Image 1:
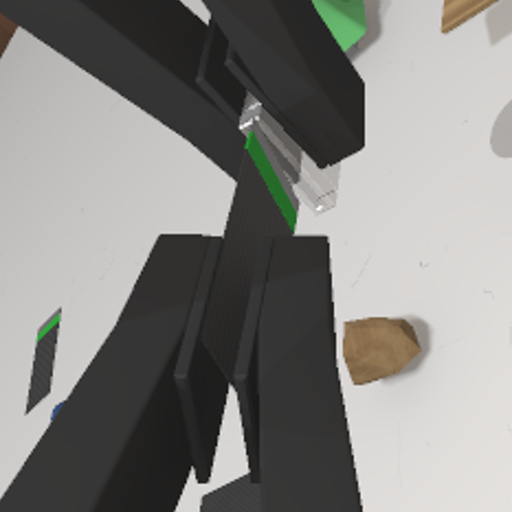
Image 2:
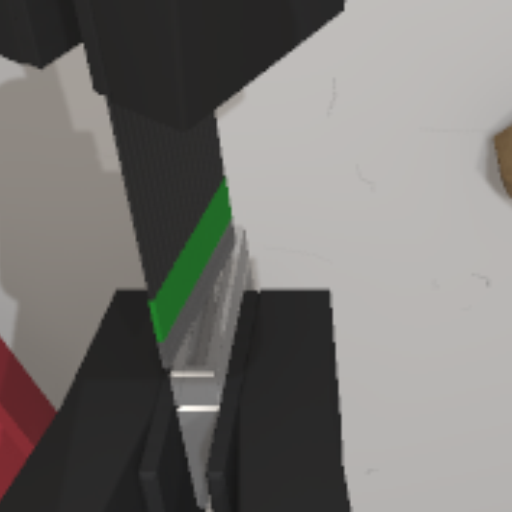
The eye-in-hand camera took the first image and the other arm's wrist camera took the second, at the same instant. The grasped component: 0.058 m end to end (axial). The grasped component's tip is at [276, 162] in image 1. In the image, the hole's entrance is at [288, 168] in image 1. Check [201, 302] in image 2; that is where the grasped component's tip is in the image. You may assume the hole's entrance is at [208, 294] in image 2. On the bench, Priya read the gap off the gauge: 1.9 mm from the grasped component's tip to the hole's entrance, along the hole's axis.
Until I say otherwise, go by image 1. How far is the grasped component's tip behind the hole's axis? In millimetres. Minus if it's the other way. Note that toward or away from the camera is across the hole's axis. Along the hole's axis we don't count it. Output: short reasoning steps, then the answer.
Image 1: leading end at [276, 162], hole at [288, 168]
Image 2: leading end at [201, 302], hole at [208, 294]
Let g be the gap along the axis, d the offset away from image 1's camera, and s the offset to the right in image 1
s ≈ -2.4 mm
In image 1 it looks -0.9 mm out along the axis: 0.59 g + 0.81 d + 0.01 s = -0.9
In image 2 it looks -0.9 mm across the axis (right is positive): 0.87 d - 0.49 s = -0.9
Solving: g = 1.8 mm, d = -2.4 mm
Answer: -2.4
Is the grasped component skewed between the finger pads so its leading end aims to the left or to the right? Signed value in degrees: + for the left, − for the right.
0
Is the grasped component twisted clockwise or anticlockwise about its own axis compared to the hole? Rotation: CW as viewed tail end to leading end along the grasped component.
clockwise
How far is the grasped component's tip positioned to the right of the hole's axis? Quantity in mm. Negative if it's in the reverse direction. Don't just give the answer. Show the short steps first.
Leading end at [276, 162], hole at [288, 168]
Gap along the axis ≈ 1.9 mm
Pushed straight in, it lands at [277, 156]
Its miss has a component of 12.4 px to the left
Scale that way ≈ 5.2 px/mm
Offset = 12.4 / 5.2 = 2.4 mm
Answer: -2.4
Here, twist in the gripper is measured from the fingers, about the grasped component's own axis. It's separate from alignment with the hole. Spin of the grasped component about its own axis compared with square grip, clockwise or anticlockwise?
anticlockwise
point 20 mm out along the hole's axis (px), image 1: [276, 232]
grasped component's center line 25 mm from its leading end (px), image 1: [259, 244]
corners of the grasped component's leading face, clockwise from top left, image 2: [230, 243], [235, 244], [169, 367], [163, 366]
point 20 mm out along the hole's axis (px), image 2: [183, 156]
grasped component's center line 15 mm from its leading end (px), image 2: [182, 199]
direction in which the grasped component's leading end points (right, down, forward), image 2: [0.00, 0.73, 0.68]
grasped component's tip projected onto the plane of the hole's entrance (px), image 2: [203, 315]
